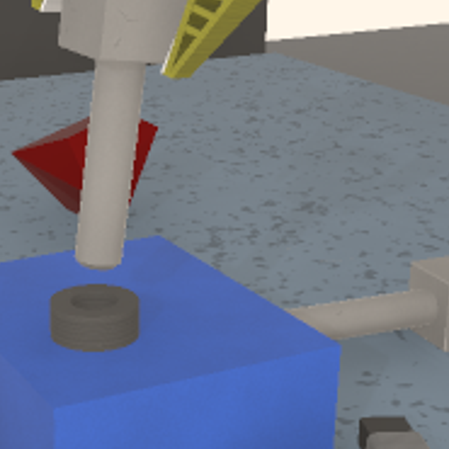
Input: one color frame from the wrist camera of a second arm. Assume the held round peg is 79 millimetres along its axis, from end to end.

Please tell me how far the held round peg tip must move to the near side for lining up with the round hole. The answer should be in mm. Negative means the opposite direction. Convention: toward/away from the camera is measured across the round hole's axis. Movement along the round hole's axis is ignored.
+3.8

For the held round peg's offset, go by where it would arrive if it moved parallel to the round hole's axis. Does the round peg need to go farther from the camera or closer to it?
Closer to the camera, by 3.8 mm.

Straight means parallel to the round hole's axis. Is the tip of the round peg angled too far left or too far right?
Too far left

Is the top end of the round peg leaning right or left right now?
Right

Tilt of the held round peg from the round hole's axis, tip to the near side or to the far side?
near side
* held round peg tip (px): (97, 264)
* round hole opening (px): (94, 300)
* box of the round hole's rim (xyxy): [69, 291, 118, 309]
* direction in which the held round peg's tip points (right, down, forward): [-0.10, 0.93, 0.36]
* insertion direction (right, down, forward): [0.03, 0.91, 0.41]

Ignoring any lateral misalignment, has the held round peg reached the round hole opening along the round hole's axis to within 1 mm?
no
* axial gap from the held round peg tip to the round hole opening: 7.4 mm
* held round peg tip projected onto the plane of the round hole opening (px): (97, 294)
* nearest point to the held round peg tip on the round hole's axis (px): (93, 270)
